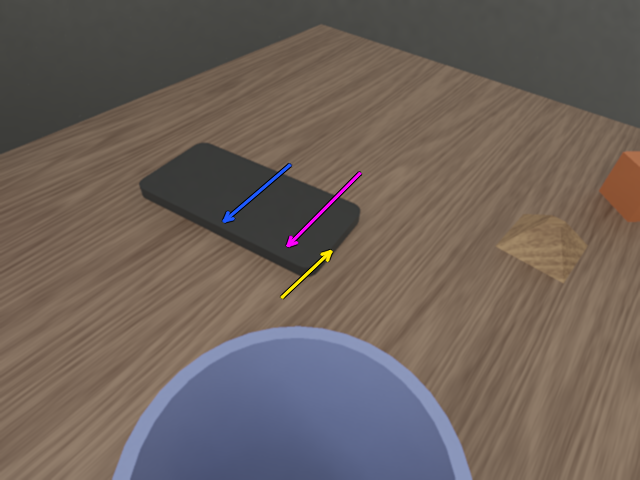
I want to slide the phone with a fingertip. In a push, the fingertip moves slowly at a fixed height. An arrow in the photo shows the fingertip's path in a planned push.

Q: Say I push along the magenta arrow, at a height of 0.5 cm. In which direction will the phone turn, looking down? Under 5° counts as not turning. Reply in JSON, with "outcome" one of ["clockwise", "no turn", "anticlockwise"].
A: {"outcome": "clockwise"}
